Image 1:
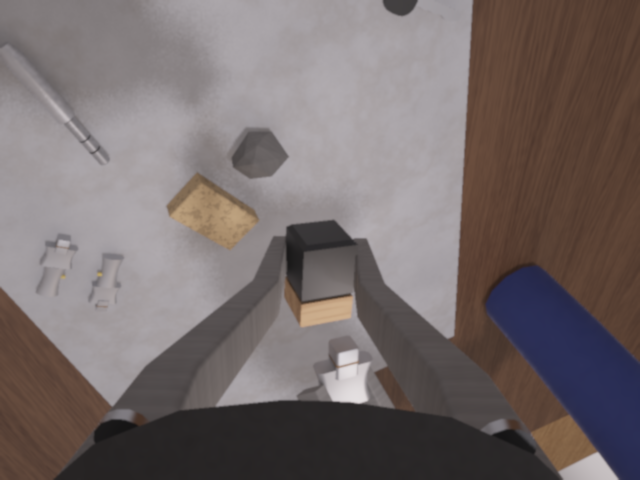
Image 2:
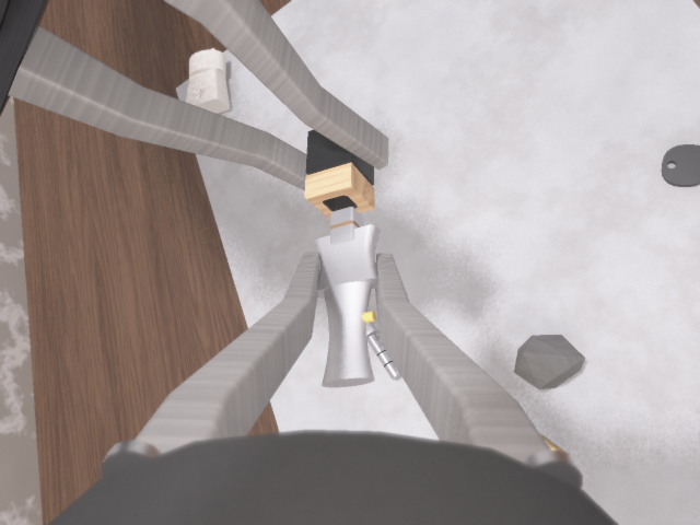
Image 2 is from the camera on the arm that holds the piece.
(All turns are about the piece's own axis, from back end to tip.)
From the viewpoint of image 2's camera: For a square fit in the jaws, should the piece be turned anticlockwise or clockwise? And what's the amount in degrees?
28.3° clockwise
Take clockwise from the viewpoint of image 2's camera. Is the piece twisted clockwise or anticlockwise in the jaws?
Anticlockwise
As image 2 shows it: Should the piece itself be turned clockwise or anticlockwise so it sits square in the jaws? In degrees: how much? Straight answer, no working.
28.3° clockwise
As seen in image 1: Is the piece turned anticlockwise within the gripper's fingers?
No
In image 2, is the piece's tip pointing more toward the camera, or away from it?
Away
